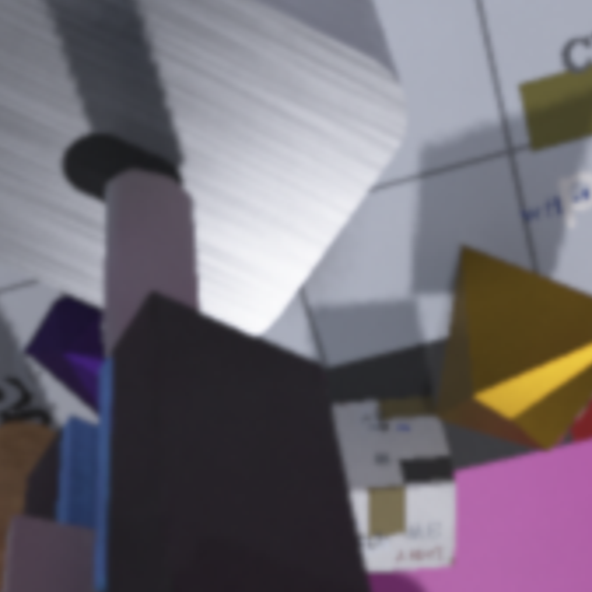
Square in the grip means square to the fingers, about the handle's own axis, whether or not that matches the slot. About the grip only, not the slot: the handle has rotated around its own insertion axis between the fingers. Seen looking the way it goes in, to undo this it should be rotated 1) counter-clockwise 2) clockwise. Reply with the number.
2
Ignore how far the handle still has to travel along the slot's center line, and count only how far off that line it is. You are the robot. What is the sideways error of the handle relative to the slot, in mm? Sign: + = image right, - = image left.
+4 mm
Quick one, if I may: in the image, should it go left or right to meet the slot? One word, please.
left
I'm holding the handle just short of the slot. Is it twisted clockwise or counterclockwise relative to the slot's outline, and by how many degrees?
Counterclockwise, 13 degrees.
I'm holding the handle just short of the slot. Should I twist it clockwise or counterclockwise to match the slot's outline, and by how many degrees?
Clockwise, 13 degrees.
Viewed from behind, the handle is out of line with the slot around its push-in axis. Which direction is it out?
Counterclockwise
